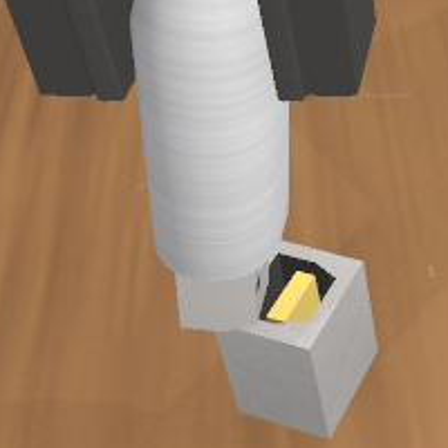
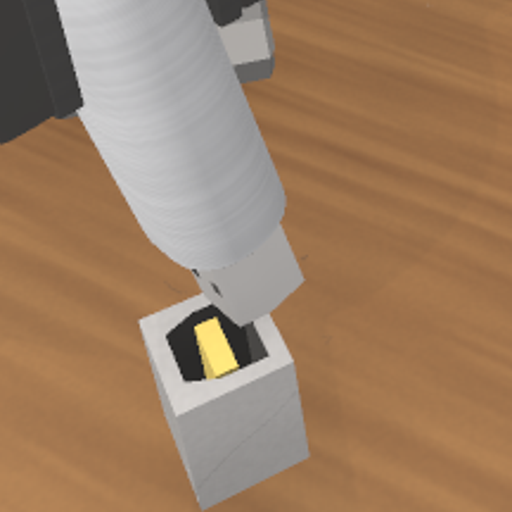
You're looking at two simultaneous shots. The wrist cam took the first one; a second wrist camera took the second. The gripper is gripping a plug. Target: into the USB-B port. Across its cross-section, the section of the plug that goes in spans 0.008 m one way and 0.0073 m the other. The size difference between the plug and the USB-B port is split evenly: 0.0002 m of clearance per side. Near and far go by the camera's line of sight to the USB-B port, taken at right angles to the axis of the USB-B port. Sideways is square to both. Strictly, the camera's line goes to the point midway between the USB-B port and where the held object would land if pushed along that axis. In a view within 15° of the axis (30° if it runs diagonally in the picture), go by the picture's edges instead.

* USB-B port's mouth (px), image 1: x=289, y=290
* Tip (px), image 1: x=227, y=299
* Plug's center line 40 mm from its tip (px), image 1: x=212, y=1
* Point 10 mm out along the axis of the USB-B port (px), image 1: x=274, y=225
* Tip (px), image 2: x=251, y=286
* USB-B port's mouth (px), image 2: x=214, y=340
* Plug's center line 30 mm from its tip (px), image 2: x=149, y=75
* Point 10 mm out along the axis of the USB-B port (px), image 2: x=198, y=270
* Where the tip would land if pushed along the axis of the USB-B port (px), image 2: x=252, y=292
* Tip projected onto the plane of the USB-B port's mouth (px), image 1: x=229, y=304
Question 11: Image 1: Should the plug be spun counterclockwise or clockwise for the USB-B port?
Clockwise
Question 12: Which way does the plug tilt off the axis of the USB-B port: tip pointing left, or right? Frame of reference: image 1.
Left
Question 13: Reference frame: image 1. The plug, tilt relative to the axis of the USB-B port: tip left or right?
Left
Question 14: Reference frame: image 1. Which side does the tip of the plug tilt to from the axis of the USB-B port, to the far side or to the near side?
Far side
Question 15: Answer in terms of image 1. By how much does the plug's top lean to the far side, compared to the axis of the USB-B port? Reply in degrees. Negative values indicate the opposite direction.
-6
